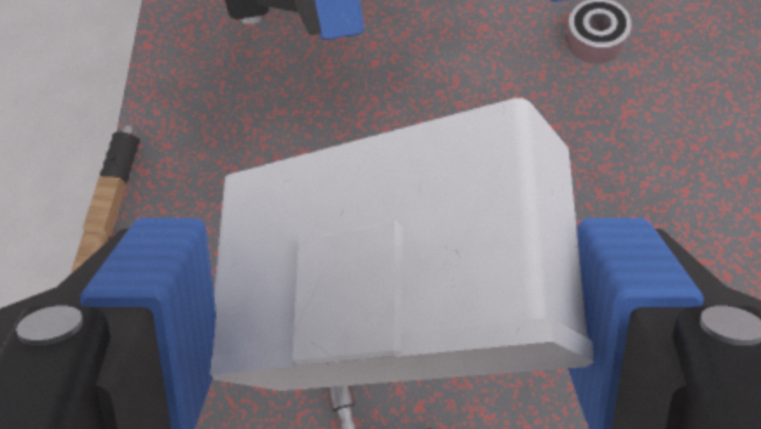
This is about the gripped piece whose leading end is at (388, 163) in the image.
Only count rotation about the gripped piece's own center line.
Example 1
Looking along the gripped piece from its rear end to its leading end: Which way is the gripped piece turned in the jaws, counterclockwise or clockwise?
Counterclockwise
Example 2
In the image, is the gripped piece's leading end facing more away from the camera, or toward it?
Away
